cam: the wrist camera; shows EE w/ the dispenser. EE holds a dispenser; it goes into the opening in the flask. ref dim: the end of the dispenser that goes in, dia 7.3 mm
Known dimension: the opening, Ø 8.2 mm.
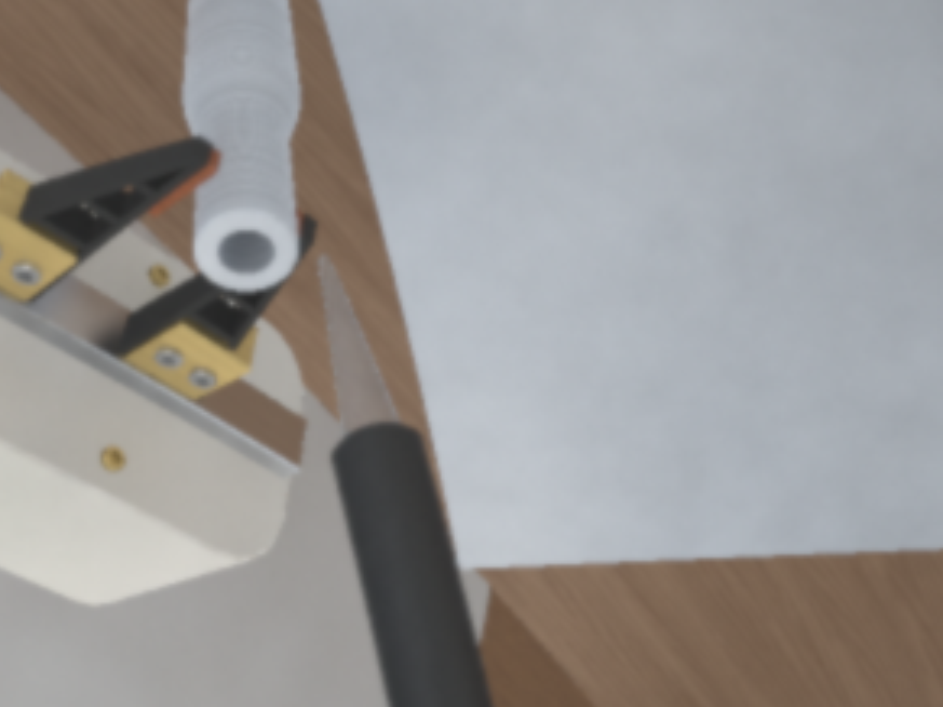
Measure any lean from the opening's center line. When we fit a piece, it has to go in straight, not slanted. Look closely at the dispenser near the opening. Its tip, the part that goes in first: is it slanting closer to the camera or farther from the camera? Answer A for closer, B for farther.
A
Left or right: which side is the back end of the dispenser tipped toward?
Right
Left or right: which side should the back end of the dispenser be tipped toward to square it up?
Left
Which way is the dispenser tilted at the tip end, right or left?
Left
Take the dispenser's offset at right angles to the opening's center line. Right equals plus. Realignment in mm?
-10.3 mm
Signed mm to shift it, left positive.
10.3 mm
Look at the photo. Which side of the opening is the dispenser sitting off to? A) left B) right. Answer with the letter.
B
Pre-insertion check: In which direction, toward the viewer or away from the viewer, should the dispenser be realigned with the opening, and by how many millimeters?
Away from the viewer, 7.4 mm
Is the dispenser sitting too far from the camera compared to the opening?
No
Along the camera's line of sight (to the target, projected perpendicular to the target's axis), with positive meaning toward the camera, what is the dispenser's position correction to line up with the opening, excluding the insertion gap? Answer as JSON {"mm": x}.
{"mm": -7.4}
